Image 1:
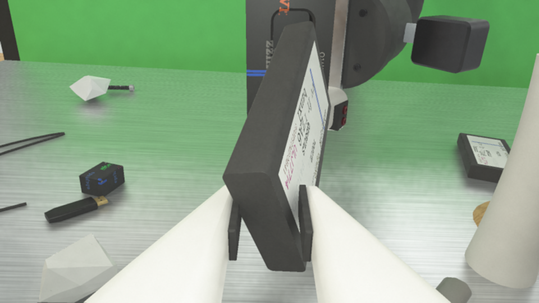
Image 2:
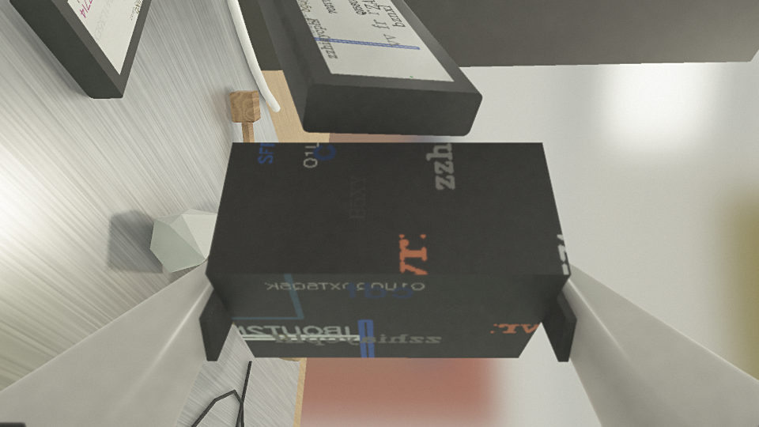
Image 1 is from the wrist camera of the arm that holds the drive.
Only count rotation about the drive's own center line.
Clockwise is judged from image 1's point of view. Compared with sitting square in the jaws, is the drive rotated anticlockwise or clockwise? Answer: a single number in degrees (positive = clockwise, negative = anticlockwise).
-17
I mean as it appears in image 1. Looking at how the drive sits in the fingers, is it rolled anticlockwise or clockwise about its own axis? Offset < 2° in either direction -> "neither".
Anticlockwise
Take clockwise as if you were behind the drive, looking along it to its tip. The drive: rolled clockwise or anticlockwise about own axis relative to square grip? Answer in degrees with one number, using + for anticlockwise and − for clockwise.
17
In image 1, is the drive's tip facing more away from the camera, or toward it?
Away
